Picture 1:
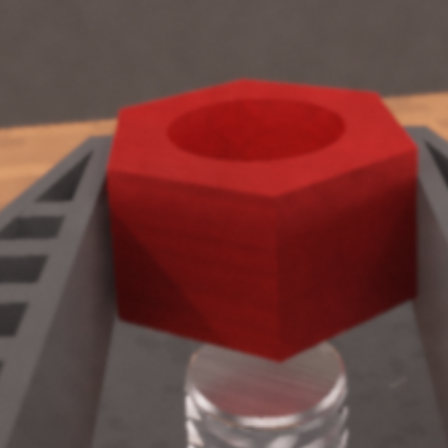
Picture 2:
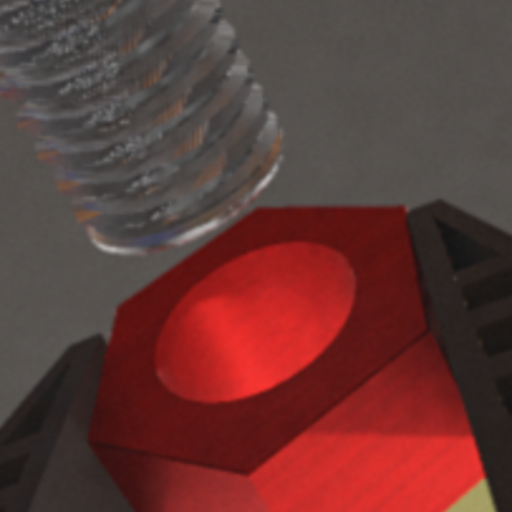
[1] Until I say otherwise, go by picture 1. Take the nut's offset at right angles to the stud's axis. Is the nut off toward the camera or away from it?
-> toward

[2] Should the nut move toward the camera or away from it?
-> away
